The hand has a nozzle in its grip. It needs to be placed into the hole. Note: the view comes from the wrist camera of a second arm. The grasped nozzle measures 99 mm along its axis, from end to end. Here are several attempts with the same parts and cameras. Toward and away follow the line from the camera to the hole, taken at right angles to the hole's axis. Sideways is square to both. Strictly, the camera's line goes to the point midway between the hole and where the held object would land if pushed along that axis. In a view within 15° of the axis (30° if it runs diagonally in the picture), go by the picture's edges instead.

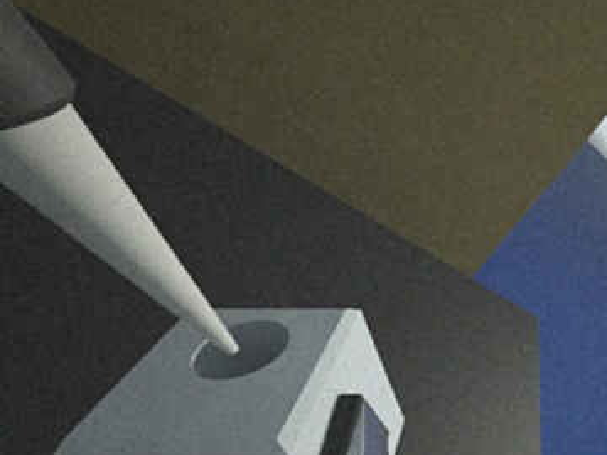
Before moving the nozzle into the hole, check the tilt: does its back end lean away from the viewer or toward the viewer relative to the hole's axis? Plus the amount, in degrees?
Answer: Toward, 5°

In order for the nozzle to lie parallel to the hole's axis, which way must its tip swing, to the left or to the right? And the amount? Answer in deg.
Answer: Left, 5°

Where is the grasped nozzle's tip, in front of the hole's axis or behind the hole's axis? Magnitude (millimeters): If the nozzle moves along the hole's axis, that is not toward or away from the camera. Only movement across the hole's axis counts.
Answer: In front, 5 mm

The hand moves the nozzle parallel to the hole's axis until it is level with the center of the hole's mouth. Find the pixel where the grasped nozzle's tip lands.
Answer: (244, 366)

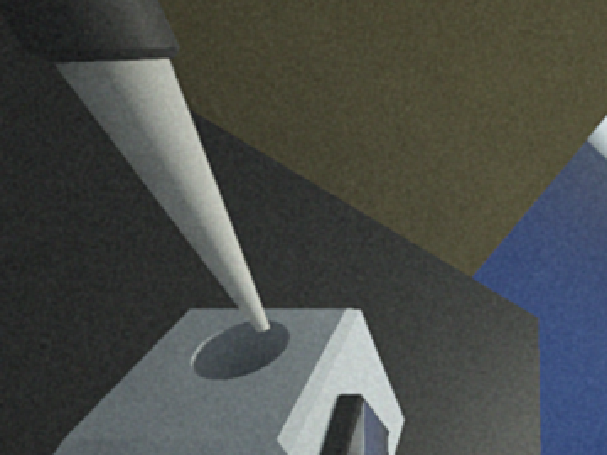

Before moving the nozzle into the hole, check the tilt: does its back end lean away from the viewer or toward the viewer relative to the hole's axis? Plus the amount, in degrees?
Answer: Away, 6°

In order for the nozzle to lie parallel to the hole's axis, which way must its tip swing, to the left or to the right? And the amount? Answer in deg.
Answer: Right, 4°

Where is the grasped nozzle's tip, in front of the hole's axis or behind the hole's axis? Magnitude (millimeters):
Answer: In front, 7 mm

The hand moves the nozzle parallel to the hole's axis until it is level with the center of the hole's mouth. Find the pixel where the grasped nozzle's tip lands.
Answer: (279, 354)

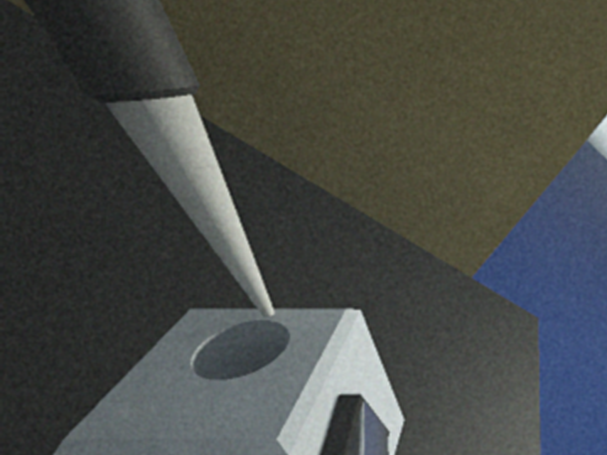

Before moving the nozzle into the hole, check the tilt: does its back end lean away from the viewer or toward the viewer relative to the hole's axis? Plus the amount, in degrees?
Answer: Away, 6°

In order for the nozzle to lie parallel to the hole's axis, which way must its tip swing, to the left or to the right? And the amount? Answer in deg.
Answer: Right, 3°

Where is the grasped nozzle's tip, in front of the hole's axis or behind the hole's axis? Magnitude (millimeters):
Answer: Behind, 7 mm

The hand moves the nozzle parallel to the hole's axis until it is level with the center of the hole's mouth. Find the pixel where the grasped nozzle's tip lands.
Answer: (269, 315)

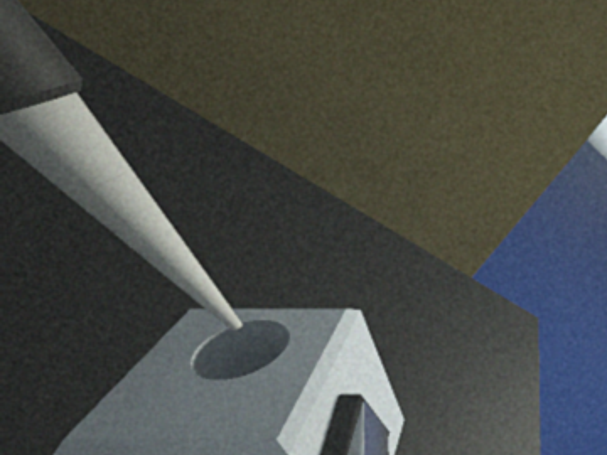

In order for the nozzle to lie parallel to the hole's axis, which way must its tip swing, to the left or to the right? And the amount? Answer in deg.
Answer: Left, 7°

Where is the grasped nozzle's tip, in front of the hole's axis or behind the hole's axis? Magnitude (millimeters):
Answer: Behind, 4 mm

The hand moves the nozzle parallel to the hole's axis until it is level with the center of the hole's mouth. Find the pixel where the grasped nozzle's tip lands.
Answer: (241, 334)

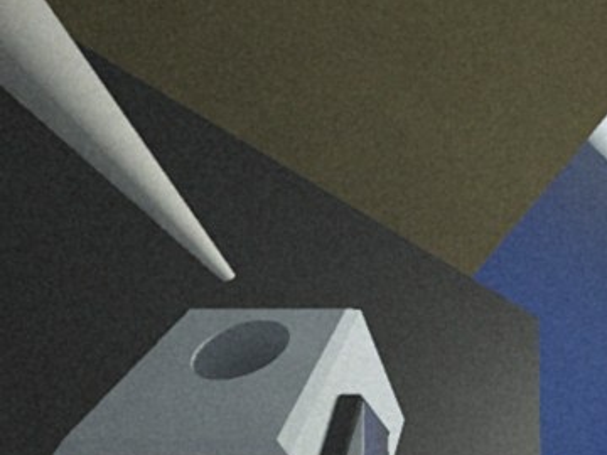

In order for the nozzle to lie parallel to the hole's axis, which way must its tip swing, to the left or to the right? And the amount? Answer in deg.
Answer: Left, 9°

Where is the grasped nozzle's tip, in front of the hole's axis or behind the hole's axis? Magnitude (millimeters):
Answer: Behind, 4 mm

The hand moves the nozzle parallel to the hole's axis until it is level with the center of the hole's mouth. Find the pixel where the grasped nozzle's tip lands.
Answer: (260, 326)

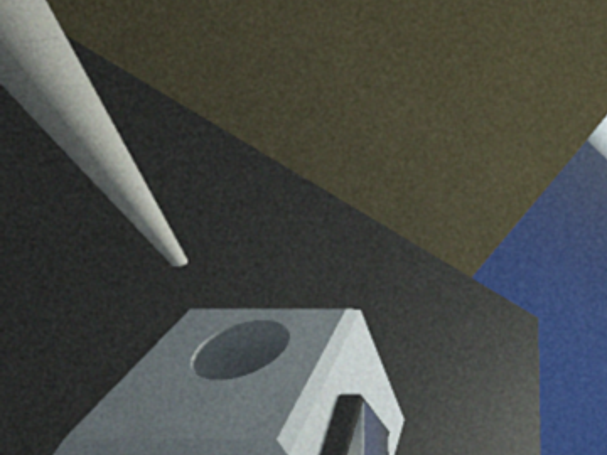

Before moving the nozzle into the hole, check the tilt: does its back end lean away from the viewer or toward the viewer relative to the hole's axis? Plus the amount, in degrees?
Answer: 0°

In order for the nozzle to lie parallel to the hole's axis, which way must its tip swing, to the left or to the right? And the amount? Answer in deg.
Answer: 0°

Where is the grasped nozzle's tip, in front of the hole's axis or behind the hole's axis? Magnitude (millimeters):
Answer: Behind, 2 mm

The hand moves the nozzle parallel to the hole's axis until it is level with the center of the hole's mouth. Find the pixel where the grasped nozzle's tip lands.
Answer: (237, 342)

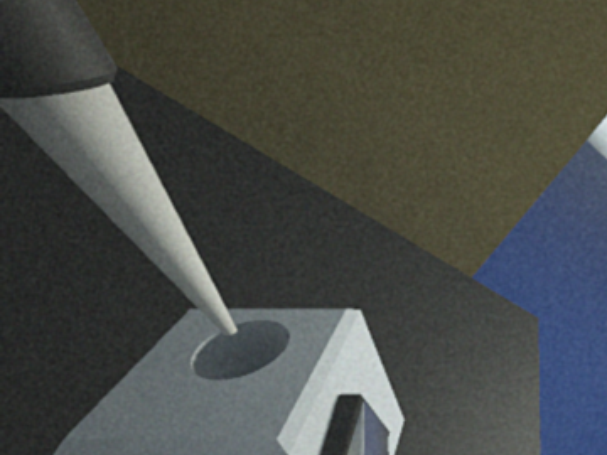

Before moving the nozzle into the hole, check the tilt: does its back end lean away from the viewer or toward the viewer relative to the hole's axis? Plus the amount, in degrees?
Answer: 0°

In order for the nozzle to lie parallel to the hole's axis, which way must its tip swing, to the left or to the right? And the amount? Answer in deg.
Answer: 0°

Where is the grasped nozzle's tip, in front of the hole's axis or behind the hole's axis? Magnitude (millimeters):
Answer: 0 mm

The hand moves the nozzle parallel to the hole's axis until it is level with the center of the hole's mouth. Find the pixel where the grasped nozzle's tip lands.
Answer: (242, 347)

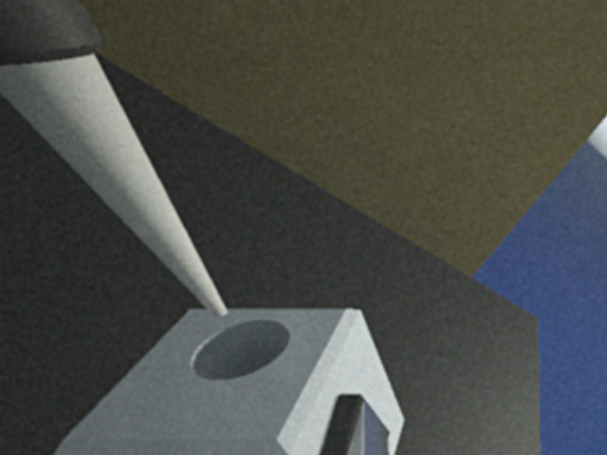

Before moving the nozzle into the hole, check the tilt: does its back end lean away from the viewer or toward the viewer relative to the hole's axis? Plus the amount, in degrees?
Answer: 0°

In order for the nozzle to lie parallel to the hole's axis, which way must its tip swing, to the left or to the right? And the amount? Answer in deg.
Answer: 0°

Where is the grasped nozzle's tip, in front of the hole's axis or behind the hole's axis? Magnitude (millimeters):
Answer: Behind, 3 mm

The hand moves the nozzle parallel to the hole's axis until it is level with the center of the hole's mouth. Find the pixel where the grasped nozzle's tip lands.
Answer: (239, 340)
